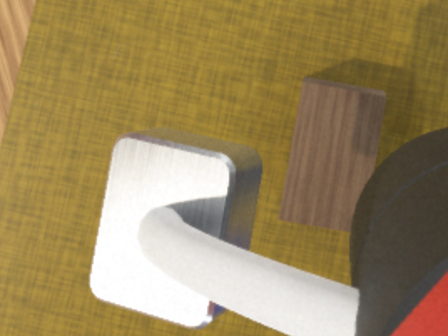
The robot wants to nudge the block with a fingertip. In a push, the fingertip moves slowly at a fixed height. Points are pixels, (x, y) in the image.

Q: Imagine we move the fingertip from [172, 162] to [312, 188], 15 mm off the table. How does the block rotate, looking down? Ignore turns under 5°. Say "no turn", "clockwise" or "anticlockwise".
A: anticlockwise
